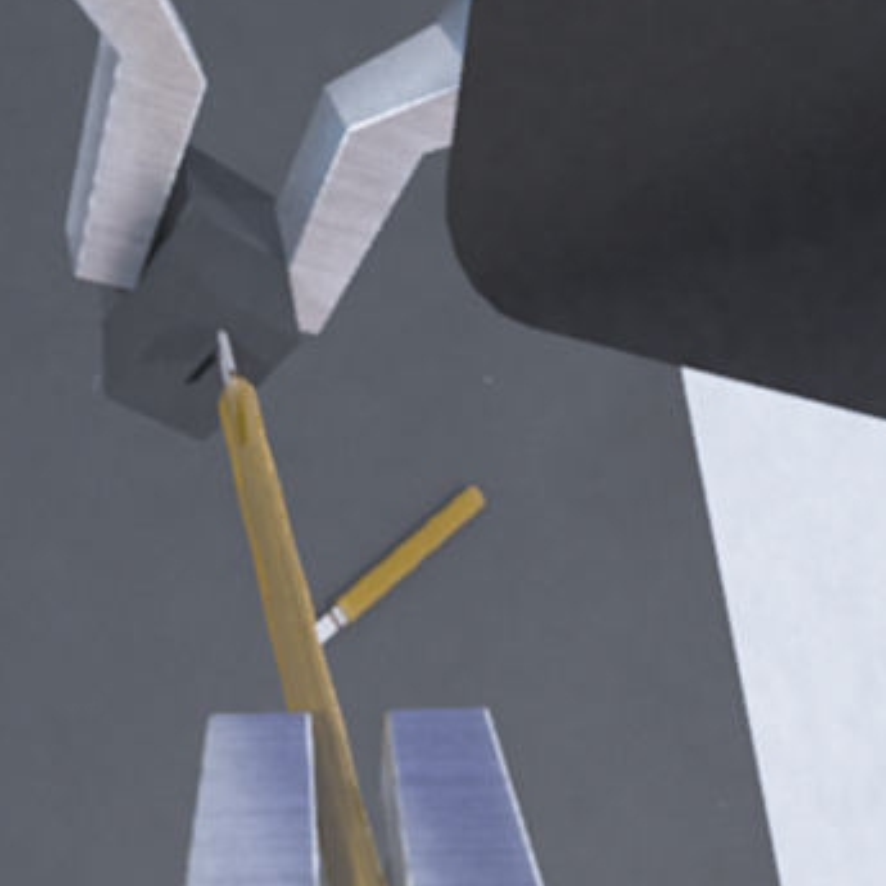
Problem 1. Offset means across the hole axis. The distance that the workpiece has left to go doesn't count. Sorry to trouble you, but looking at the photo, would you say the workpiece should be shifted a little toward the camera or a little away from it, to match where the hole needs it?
away
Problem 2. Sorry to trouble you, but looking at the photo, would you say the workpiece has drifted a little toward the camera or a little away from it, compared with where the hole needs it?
toward
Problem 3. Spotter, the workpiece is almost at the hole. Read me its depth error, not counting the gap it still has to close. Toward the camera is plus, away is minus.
+3 mm
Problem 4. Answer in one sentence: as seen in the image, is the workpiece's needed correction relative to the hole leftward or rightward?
Its needed correction is leftward.
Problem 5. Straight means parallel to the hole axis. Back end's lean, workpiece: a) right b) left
a
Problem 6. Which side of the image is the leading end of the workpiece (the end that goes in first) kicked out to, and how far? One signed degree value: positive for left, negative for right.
4°
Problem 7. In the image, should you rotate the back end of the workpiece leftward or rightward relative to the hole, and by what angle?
Leftward, 4°
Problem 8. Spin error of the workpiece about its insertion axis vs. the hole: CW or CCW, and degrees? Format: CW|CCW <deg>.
CCW 38
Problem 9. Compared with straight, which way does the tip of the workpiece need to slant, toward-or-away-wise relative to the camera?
Toward the camera
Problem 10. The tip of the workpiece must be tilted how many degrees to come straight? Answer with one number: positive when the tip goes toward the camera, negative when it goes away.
+10°
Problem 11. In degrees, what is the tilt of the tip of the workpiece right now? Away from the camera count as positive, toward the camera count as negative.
+10°
